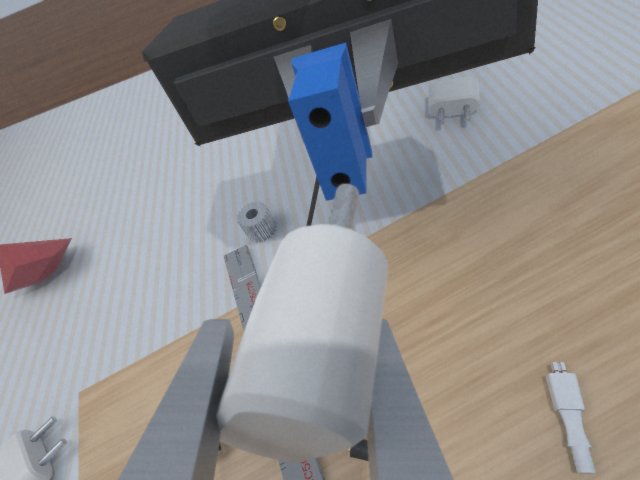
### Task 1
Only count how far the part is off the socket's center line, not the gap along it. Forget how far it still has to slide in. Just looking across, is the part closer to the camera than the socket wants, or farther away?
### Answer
farther away
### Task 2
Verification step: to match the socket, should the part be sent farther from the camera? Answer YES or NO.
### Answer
NO
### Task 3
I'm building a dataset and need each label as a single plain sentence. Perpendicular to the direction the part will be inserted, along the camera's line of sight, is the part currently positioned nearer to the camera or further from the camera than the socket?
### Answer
It is positioned further from the camera.
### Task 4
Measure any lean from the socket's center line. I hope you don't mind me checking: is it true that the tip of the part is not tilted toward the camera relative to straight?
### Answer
No
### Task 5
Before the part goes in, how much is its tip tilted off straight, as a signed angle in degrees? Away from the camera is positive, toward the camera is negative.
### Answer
-6°
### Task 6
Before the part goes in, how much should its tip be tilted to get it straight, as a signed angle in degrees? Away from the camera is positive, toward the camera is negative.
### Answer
+6°
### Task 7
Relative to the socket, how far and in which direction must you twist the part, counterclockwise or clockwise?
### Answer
Twist it 37° counterclockwise.
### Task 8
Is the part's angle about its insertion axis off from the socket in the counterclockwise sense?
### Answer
No.
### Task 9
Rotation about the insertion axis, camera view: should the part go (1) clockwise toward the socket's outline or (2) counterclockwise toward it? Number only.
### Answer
2
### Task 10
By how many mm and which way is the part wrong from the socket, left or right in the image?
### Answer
2 mm right
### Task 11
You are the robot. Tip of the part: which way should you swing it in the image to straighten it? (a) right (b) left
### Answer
b
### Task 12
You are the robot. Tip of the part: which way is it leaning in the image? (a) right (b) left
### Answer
a
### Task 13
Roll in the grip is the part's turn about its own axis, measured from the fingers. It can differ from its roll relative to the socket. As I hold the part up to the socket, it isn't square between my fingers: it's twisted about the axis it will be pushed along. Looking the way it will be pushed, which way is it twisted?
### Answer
Clockwise
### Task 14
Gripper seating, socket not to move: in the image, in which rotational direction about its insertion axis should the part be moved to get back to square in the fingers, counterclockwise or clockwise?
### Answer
Counterclockwise
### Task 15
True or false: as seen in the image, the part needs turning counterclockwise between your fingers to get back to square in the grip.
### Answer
True
